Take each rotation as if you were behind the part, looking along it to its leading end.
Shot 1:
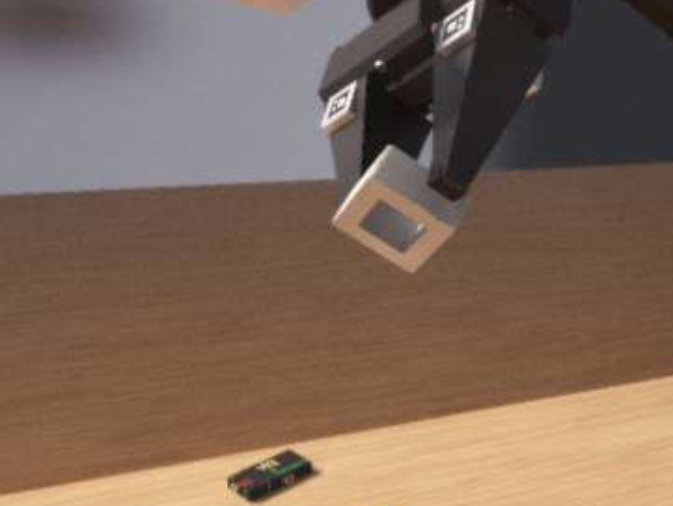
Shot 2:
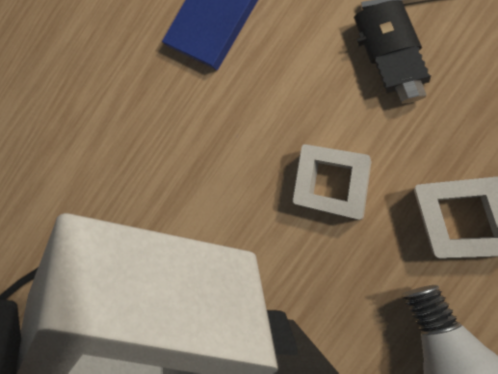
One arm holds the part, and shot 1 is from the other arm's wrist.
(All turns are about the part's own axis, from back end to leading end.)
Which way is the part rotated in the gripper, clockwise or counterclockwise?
Clockwise
